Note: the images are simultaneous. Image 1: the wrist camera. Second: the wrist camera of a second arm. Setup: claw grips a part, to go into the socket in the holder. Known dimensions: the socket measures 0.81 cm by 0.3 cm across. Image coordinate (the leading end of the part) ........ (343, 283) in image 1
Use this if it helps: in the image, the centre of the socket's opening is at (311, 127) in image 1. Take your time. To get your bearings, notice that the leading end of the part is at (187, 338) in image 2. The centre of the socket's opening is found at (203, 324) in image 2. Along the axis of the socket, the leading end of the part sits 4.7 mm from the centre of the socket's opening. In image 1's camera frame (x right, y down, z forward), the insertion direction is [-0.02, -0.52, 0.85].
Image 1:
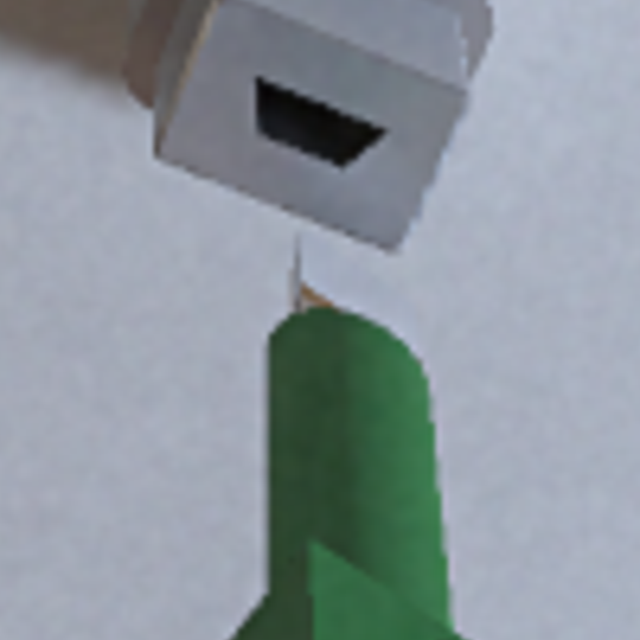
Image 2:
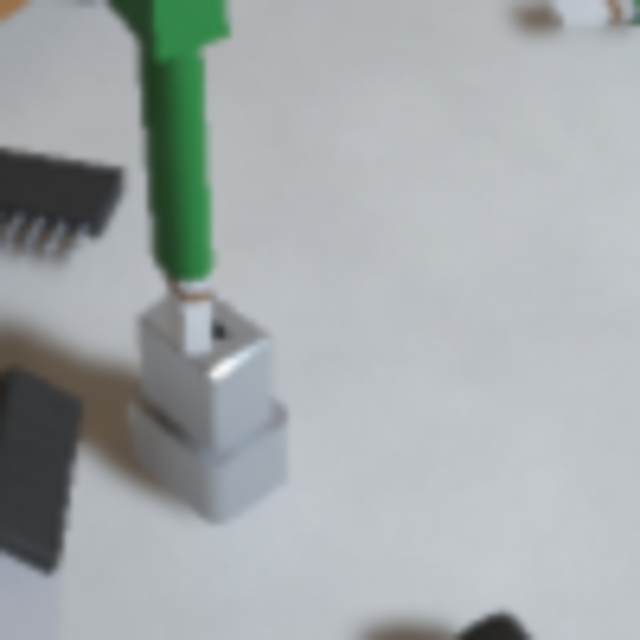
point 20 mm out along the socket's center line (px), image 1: (318, 260)
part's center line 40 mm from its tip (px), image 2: (171, 79)
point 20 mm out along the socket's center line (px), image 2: (197, 205)
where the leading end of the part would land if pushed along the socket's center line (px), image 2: (189, 365)
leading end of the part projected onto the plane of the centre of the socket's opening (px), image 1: (341, 252)
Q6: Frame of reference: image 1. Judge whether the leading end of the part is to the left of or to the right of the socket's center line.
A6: right
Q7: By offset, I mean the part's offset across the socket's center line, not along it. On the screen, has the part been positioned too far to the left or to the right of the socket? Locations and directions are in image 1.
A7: It has been positioned too far to the right.
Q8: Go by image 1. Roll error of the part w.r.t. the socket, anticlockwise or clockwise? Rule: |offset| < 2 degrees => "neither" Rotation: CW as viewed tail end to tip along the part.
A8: clockwise
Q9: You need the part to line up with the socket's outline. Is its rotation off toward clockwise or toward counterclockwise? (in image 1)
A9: It's off toward clockwise.
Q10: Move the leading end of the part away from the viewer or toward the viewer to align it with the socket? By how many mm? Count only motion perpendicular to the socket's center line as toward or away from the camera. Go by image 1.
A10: toward, 7.2 mm
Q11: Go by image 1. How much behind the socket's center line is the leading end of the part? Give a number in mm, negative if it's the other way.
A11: 7.2
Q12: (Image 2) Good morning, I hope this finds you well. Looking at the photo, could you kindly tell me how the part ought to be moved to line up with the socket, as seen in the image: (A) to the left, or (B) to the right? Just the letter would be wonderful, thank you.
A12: B
